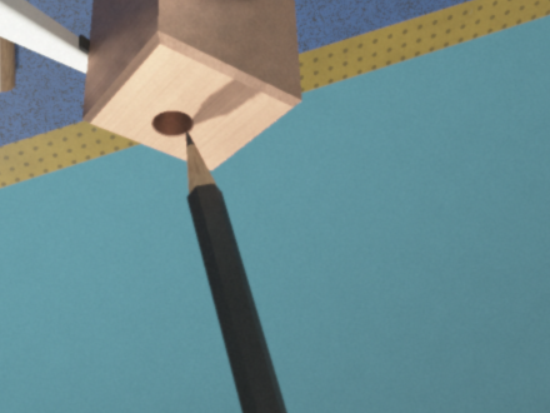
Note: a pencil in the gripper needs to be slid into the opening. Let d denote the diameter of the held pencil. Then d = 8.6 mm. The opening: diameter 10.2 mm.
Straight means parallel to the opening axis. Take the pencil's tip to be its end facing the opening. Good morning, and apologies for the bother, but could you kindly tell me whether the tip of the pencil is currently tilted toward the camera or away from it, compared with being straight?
Away
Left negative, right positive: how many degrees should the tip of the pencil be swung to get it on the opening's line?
12°
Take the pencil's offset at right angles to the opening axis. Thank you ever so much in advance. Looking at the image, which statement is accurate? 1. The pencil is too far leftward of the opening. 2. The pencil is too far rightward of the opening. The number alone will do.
2
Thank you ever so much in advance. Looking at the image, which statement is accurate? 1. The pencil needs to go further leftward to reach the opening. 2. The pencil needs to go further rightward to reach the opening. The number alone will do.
1
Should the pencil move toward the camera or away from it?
toward
